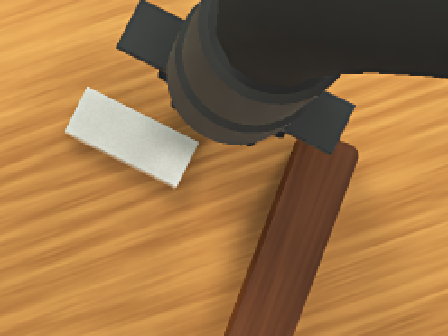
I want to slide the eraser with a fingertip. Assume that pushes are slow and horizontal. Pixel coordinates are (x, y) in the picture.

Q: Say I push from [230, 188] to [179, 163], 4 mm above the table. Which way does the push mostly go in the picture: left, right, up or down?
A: left

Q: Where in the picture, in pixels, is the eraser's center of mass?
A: [131, 137]

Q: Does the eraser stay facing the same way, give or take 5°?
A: Yes.
